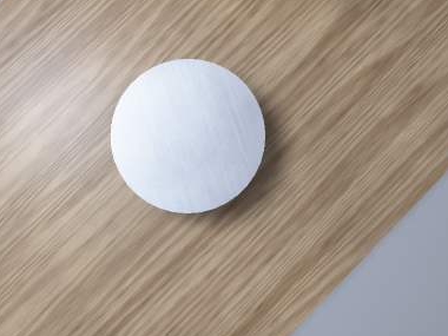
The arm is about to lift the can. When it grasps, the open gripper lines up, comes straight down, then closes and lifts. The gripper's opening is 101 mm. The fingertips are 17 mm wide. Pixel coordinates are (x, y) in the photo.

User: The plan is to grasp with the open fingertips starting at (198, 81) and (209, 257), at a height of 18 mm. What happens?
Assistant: A finger hits the can on the way in.
